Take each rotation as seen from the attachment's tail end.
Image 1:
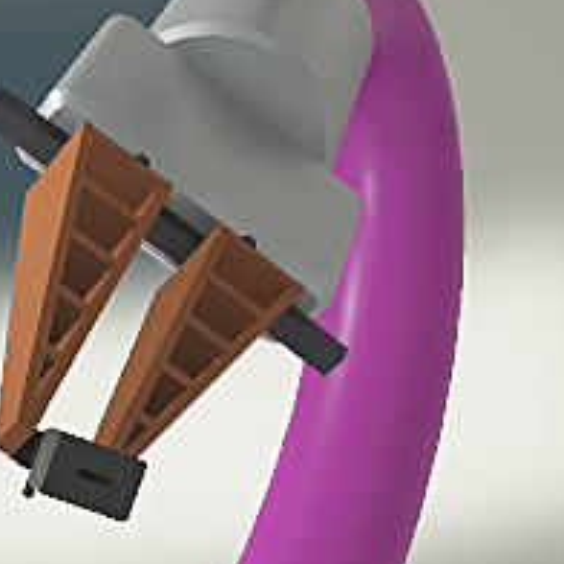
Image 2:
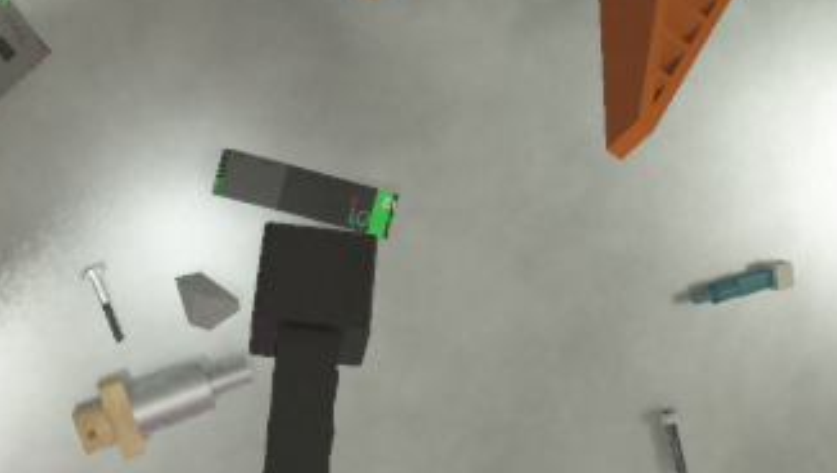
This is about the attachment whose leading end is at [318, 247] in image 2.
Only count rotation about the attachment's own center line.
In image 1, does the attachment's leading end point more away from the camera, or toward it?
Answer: Toward
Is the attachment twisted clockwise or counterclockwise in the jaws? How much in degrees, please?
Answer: 15° clockwise
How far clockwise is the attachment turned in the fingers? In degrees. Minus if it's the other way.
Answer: +15
